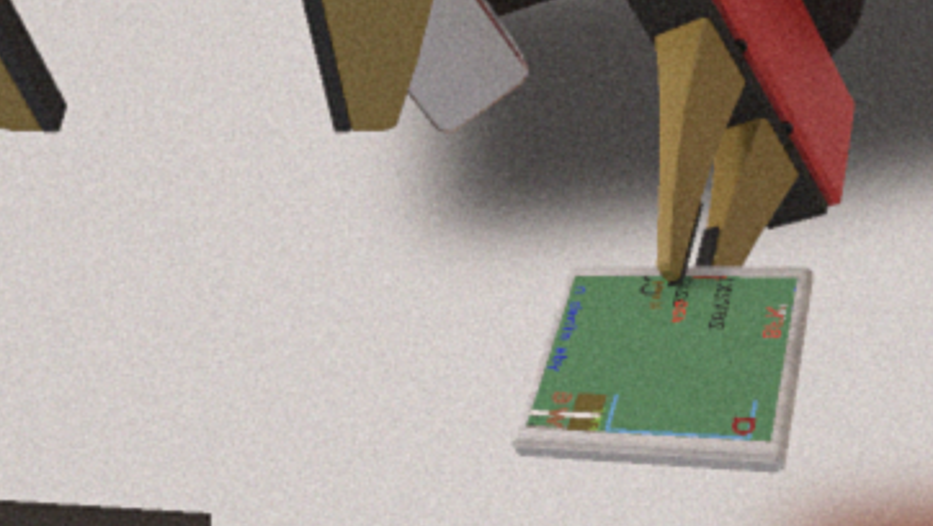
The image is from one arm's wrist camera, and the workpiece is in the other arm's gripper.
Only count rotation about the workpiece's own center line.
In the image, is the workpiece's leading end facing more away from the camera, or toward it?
toward

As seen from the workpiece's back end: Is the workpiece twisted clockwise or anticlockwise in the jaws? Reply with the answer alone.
anticlockwise

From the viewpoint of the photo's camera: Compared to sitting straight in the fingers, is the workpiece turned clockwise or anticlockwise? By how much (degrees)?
clockwise, 19°
